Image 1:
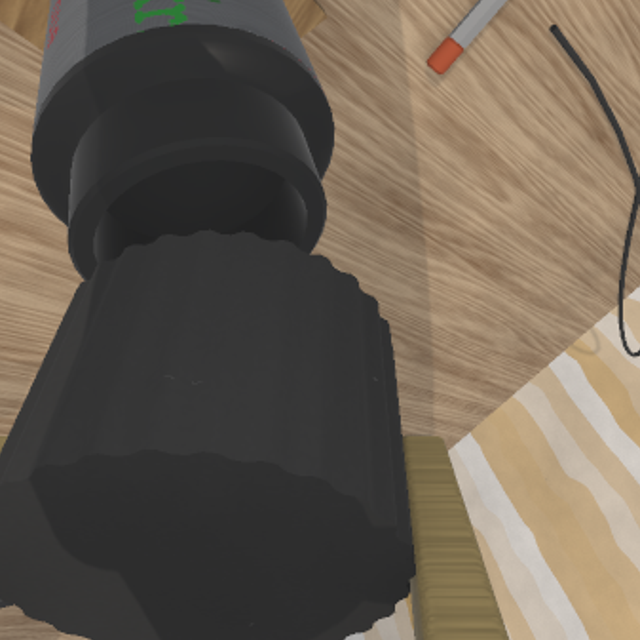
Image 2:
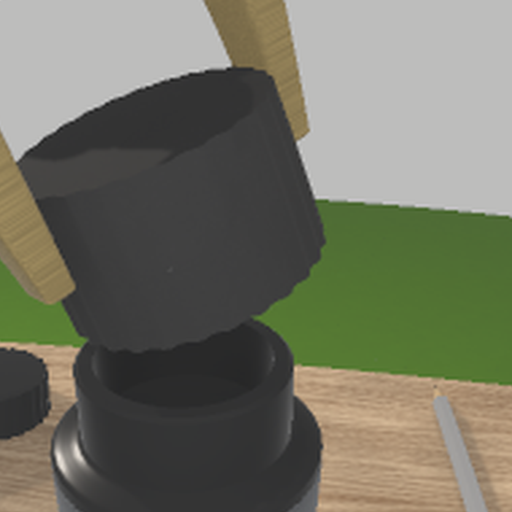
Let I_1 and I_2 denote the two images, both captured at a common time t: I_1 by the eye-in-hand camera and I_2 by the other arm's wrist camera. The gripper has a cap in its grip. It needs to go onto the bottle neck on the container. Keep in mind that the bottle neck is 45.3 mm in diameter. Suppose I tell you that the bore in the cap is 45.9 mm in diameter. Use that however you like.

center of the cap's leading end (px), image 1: [230, 352]
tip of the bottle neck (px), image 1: [205, 238]
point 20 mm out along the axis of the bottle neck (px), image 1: [221, 338]
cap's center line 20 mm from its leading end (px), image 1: [209, 484]
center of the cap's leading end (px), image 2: [195, 269]
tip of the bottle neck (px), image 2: [183, 356]
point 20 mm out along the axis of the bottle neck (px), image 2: [178, 266]
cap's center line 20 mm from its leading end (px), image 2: [156, 176]
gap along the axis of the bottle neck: 20 mm
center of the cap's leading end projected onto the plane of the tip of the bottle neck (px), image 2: [198, 361]
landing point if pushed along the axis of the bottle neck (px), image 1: [213, 251]

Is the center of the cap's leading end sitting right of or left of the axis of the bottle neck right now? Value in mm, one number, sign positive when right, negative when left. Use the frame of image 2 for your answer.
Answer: 3

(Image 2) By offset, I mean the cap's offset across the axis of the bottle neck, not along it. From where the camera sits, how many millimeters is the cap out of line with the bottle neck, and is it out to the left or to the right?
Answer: 3 mm, to the right

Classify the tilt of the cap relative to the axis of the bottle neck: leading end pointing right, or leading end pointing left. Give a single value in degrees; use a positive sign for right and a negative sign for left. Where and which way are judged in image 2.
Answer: 18

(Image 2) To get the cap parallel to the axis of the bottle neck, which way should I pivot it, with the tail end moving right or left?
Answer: right

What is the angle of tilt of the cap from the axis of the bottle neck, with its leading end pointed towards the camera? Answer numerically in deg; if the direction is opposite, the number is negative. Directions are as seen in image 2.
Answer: -3

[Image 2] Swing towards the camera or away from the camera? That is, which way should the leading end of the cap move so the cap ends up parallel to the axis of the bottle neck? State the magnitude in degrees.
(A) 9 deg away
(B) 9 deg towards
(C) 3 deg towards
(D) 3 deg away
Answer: C

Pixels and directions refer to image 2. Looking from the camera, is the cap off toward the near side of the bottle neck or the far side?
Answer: Near side

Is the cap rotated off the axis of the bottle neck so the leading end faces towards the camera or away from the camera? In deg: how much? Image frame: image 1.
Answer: 8 deg away

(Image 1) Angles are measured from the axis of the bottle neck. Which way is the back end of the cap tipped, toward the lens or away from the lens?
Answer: Toward the lens

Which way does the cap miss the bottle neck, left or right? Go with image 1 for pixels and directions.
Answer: right

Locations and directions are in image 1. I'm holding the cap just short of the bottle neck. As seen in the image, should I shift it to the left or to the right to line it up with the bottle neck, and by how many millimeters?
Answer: To the left, 1 mm
